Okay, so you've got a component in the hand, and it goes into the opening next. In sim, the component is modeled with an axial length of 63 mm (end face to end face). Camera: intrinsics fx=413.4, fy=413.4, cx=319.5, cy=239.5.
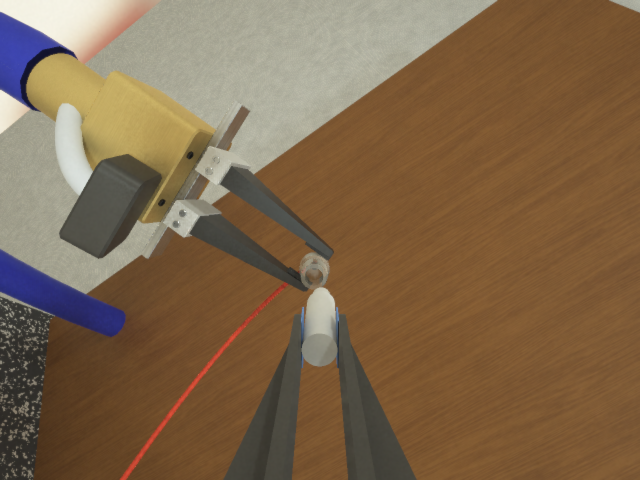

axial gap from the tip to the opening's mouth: 18.6 mm
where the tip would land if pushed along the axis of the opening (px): [321, 285]
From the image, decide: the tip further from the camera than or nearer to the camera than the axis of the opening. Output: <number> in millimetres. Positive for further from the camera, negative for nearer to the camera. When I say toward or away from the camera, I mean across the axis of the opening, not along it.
5.0
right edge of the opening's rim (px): [323, 277]
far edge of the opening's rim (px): [313, 285]
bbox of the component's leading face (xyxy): [312, 287, 329, 303]
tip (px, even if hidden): [321, 295]
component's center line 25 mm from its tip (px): [320, 313]
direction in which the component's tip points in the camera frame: [0.01, -0.22, 0.98]
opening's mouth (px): [314, 276]
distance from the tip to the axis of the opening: 6.6 mm
